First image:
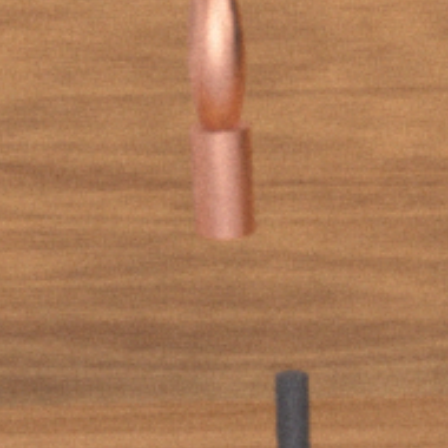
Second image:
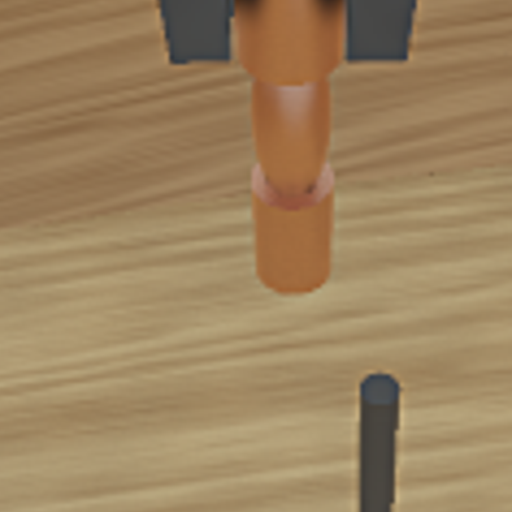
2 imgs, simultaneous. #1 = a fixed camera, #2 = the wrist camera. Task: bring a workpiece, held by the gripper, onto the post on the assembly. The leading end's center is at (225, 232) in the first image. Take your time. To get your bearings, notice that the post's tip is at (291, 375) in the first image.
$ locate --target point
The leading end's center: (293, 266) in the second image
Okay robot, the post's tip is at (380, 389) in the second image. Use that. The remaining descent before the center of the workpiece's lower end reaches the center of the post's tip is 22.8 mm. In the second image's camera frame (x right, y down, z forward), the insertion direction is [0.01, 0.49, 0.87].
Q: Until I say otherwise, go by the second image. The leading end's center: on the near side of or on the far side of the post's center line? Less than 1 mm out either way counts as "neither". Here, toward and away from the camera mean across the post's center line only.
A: Far side

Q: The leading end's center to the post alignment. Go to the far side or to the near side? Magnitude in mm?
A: Near side, 3.1 mm

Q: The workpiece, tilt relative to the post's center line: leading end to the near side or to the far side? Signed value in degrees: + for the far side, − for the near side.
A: 4.1

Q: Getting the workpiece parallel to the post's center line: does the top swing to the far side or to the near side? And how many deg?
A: Far side, 4.1°

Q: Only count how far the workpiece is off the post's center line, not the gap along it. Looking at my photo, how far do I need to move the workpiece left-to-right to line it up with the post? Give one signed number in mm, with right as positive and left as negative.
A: +11.5 mm

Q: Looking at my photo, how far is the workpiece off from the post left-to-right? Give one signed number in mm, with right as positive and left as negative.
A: -11.5 mm

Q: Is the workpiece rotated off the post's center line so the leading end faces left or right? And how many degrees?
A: Left, 0.8°

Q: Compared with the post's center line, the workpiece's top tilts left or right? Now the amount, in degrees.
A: Right, 0.8°

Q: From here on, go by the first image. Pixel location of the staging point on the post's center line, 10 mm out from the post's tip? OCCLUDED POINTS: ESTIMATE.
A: (289, 316)

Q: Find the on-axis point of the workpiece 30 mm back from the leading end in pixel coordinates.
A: (216, 47)

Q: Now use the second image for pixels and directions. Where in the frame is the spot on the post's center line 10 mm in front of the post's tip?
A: (381, 345)

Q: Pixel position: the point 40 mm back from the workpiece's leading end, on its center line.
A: (290, 48)

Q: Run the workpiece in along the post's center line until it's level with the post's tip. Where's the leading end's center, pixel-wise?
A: (297, 371)

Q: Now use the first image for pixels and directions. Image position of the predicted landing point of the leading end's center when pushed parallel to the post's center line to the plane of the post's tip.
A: (230, 366)
